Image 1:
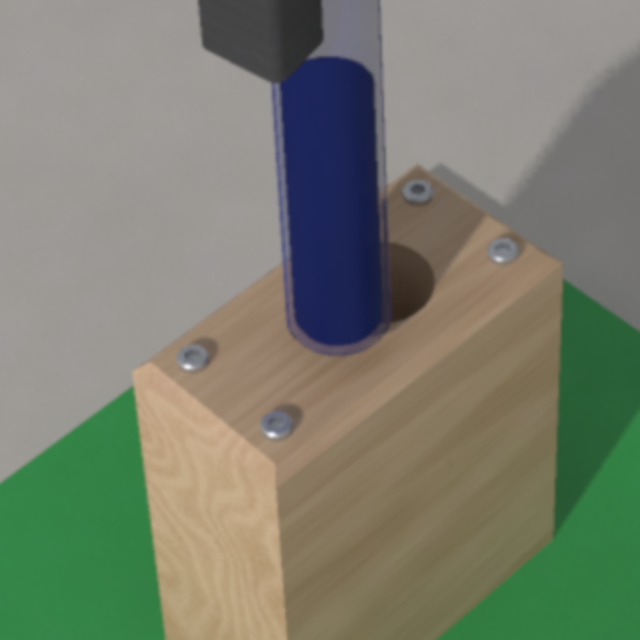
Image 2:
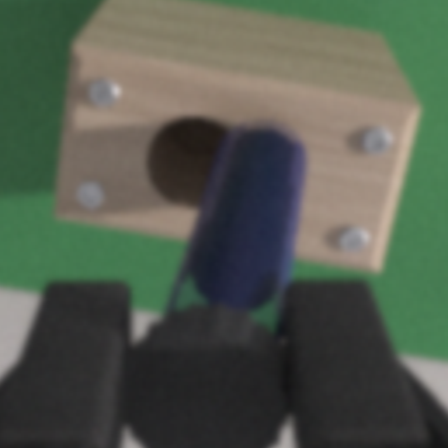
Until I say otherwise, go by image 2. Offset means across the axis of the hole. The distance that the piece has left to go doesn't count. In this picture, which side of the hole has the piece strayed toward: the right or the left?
It has strayed toward the right.
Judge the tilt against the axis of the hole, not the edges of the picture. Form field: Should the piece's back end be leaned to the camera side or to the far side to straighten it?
The back end should be leaned 5° to the camera side.
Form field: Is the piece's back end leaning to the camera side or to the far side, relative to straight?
The back end leans 5° to the far side.
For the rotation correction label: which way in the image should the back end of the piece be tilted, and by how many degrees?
Right, 5°
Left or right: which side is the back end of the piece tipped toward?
Left
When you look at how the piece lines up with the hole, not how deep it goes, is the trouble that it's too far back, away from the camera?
No
